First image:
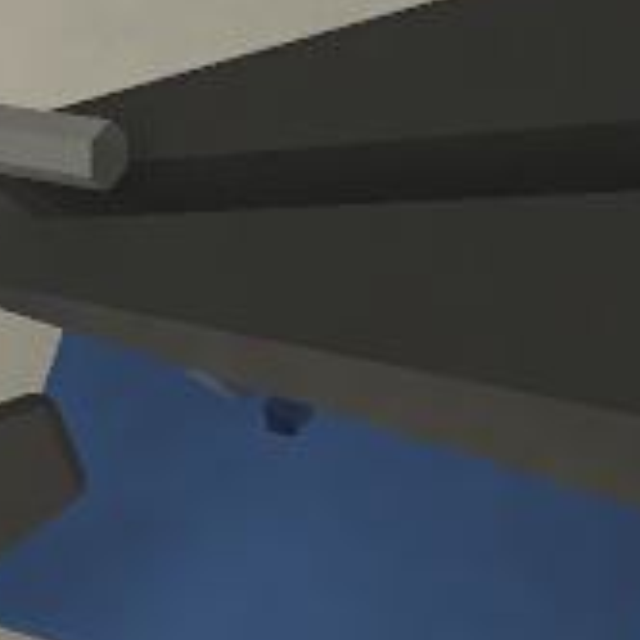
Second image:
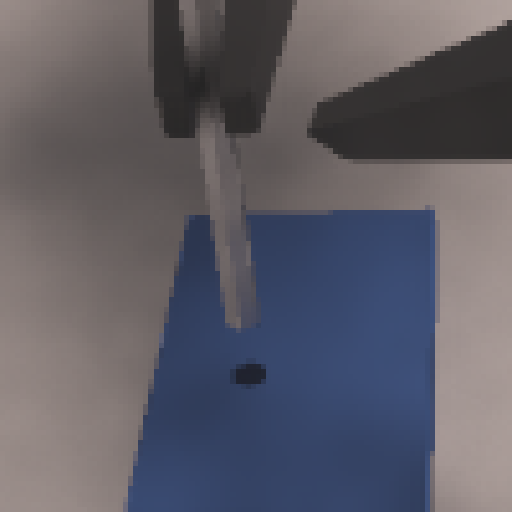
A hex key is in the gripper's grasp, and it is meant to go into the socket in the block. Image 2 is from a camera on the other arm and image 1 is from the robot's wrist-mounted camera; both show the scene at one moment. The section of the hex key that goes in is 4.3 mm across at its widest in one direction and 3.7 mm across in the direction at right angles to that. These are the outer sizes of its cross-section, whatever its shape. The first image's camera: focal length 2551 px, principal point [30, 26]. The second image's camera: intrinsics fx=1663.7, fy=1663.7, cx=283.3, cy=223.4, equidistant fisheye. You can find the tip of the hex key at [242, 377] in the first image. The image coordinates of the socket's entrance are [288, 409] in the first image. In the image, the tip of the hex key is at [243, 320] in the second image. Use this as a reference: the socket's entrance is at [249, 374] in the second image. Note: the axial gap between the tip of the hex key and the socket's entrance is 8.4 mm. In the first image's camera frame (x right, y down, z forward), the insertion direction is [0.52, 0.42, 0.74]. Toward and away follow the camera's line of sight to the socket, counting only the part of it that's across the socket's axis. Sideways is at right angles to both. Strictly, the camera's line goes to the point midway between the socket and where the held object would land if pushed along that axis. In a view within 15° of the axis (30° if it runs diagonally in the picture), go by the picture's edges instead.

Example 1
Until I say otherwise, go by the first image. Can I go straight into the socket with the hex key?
Yes. It's lined up and straight, so slide it straight in.
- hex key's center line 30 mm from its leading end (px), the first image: [46, 237]
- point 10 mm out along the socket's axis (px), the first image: [231, 369]
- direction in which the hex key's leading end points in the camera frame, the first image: [0.51, 0.43, 0.75]
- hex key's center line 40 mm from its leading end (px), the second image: [201, 27]
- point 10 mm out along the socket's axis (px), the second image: [240, 311]
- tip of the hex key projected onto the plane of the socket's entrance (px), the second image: [250, 373]
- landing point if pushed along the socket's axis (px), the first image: [290, 411]
